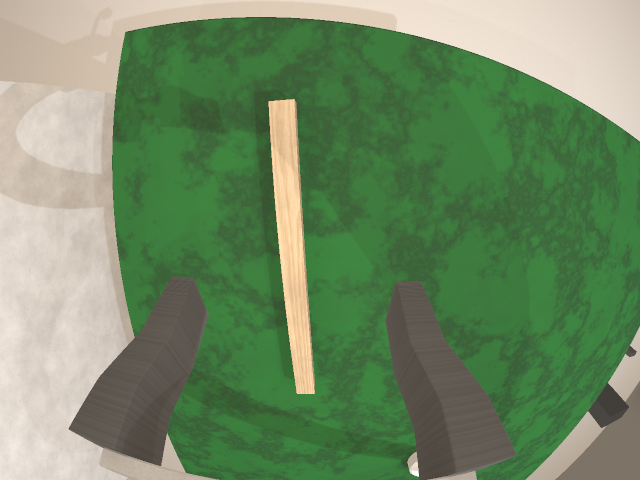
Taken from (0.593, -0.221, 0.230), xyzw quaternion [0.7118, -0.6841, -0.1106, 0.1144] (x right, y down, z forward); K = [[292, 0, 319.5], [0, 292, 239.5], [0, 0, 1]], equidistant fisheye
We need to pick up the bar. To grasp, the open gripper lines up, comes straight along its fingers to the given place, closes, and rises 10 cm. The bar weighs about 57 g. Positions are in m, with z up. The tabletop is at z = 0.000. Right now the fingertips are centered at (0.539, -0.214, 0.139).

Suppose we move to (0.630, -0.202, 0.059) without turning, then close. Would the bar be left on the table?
Yes
